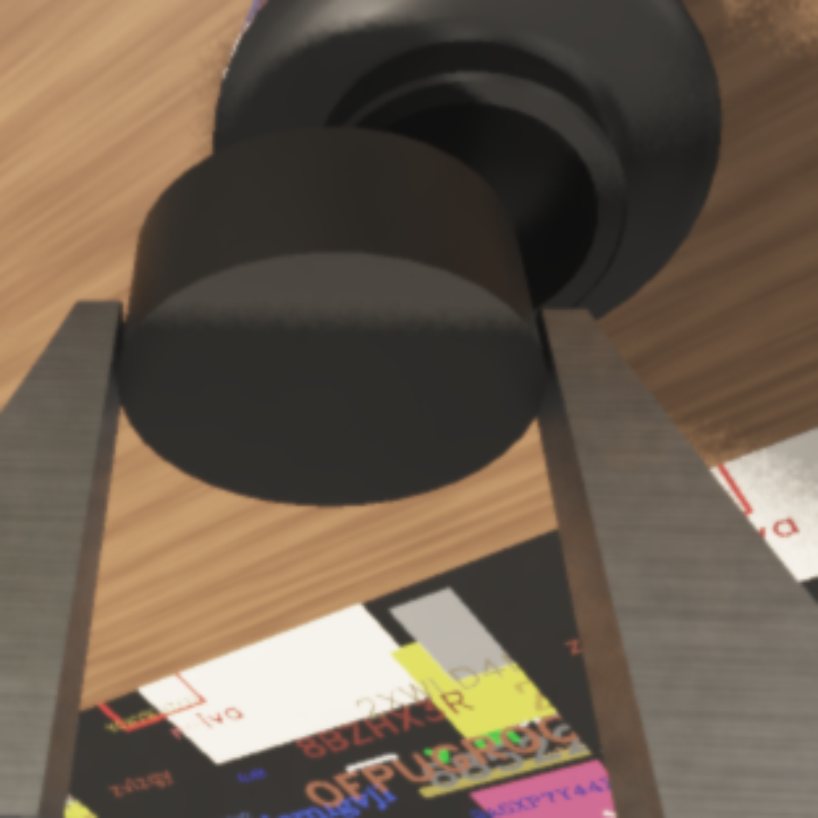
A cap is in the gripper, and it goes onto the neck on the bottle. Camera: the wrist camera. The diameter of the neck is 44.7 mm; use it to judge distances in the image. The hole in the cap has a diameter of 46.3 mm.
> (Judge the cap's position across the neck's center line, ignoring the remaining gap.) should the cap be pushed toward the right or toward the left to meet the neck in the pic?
toward the right
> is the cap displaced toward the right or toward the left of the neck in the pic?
toward the left
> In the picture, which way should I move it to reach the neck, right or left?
right
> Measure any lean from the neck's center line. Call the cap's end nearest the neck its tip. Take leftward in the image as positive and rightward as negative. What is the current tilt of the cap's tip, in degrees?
4°
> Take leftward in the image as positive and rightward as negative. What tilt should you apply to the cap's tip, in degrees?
-4°
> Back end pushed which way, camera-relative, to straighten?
Toward the camera.
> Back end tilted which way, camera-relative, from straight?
Away from the camera.
